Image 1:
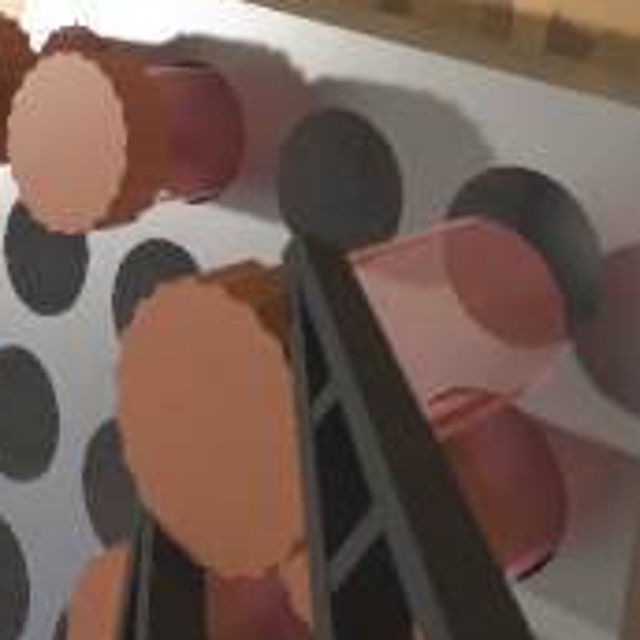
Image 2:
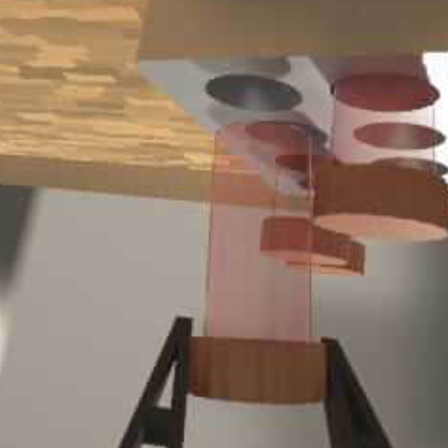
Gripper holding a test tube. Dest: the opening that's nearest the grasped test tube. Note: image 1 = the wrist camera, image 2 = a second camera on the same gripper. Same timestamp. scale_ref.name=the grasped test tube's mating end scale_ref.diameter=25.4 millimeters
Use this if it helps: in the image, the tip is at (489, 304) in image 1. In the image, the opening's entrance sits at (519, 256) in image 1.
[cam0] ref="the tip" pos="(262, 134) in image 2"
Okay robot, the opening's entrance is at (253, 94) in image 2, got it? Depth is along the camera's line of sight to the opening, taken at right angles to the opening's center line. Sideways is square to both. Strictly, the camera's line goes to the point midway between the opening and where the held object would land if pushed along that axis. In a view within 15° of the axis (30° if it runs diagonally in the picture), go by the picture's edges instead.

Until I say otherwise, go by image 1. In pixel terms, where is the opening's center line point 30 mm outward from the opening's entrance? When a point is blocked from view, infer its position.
(420, 283)
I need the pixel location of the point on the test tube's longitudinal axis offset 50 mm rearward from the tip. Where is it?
(272, 396)
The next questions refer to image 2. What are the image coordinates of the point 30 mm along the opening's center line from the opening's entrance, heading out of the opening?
(239, 200)
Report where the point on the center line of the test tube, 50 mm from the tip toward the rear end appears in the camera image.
(257, 339)
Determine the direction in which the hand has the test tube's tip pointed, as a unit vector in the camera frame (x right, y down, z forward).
[0.05, -0.92, 0.39]
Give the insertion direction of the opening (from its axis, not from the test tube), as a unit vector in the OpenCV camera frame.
[0.13, -0.91, 0.39]
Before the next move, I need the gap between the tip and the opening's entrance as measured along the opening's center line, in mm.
12.4 mm
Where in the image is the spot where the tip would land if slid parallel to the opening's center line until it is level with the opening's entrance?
(267, 91)
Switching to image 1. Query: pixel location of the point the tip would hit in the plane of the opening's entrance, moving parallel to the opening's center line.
(527, 292)
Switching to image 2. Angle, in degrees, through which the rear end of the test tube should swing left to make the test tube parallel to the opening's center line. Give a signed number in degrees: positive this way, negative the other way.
5.0
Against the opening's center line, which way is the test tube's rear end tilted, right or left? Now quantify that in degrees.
right, 5.0°
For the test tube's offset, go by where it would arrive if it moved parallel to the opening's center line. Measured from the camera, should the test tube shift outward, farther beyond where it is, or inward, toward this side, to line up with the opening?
Outward
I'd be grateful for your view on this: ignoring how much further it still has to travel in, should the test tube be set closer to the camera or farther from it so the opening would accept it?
farther
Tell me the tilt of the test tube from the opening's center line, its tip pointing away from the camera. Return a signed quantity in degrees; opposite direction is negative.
-0.3
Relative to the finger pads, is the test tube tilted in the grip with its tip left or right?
left
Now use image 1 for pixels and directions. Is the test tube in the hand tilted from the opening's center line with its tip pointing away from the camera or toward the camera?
toward
